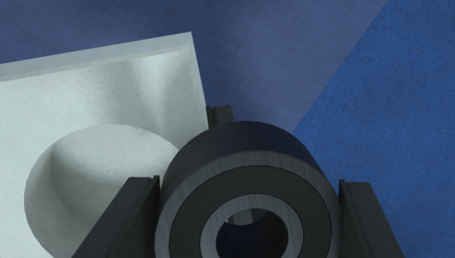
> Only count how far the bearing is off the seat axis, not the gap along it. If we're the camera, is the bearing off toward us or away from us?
toward us
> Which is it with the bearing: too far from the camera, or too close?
Too close to the camera, 4.2 mm.
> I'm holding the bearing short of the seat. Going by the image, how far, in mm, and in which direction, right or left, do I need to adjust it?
31.3 mm, left
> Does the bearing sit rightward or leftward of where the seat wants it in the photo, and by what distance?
Rightward, 31.3 mm
